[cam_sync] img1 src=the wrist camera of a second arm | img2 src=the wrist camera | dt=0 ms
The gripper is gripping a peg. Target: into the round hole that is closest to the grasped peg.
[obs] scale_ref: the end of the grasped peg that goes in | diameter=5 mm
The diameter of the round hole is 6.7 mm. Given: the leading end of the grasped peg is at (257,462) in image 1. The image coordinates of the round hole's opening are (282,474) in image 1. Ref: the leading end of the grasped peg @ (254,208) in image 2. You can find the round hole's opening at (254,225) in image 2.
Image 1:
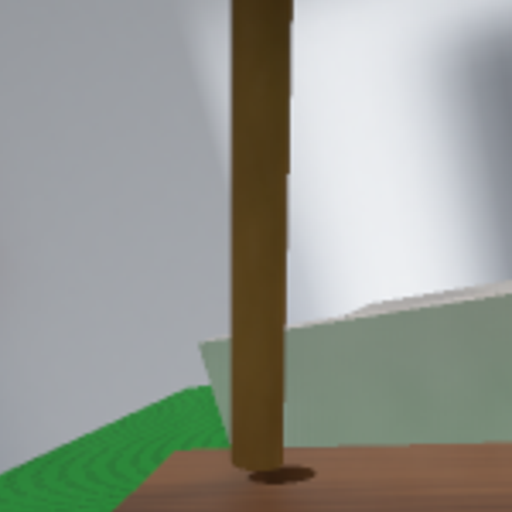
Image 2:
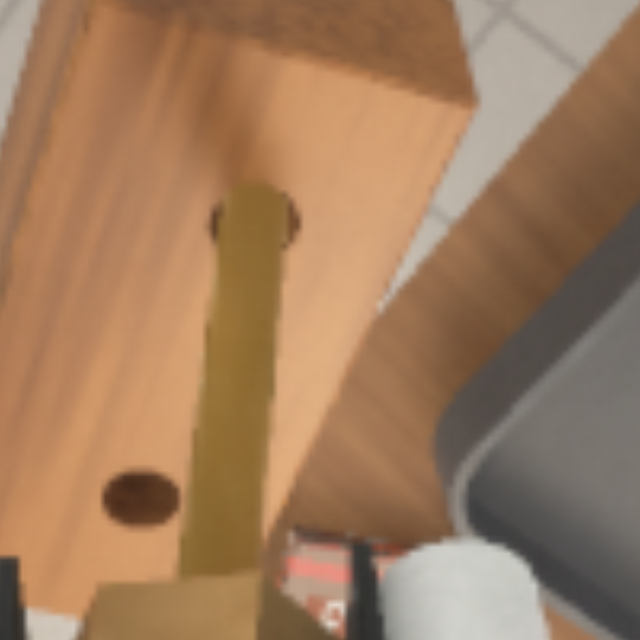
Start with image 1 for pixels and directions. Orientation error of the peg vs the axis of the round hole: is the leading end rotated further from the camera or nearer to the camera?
Further
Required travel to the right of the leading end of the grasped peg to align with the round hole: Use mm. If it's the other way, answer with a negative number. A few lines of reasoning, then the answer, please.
Leading end at (257,462), round hole at (282,474)
Gap along the axis ≈ 1.5 mm
Pushed straight in, it lands at (258,477)
Its miss has a component of 24.0 px to the left
Scale that way ≈ 10.27 px/mm
Offset = 24.0 / 10.27 = 2.3 mm
So: 2.3
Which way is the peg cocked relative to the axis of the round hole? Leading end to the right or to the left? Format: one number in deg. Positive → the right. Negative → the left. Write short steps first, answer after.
Leading end at (257,462)
30 mm back along its center line: (260,117)
If it were straight, that would be at (224,117)
The difference has a component of 35.8 px to the right
At about 12.01 px/mm, that's 35.8 / 12.01 = 3.0 mm
Its back end leans asin(3.0 / 30) = 6° that way, so its leading end points to the left
So: -6
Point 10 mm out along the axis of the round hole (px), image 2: (260,304)
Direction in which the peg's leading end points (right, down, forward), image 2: [0.11, -0.75, 0.65]
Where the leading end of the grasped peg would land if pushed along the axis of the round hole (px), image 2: (253,197)
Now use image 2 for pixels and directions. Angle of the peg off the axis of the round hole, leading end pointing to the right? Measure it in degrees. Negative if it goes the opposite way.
6
